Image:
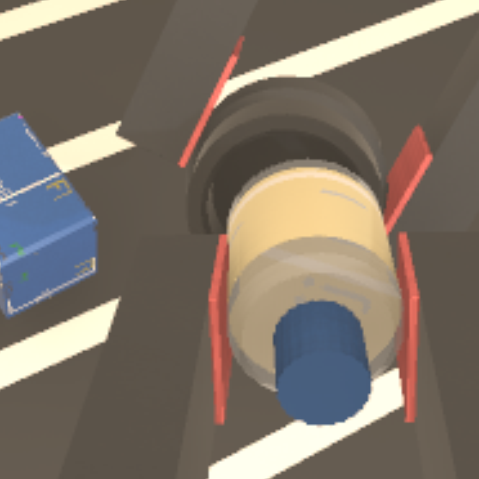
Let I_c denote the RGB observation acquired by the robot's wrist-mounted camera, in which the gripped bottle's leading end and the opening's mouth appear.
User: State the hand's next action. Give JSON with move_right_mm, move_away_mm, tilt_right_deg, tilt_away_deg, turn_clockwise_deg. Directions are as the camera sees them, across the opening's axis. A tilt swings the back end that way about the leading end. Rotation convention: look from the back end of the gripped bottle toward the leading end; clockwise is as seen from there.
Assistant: {"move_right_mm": -3.3, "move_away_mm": -0.7, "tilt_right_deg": -4, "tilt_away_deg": -10, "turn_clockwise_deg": 0}
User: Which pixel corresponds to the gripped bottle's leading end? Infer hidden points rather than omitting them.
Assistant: [304, 222]
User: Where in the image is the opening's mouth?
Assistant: [285, 211]
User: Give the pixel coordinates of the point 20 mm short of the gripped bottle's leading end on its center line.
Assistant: [311, 287]
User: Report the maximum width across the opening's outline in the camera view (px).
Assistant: 156 px
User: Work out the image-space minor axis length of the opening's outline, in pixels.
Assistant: 147 px
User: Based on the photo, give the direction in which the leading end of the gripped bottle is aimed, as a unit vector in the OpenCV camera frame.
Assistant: [-0.04, -0.53, 0.84]
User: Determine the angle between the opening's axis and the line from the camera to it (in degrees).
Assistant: 19.7°
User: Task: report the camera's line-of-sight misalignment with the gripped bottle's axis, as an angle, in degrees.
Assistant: 30.2°
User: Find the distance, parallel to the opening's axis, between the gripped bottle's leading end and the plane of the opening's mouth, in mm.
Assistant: 3 mm
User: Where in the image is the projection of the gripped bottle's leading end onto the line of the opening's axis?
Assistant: [284, 217]
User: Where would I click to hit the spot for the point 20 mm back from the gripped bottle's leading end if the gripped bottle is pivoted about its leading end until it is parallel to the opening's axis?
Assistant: [303, 267]
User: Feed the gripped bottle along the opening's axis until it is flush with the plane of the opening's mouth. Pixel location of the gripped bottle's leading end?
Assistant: [304, 216]
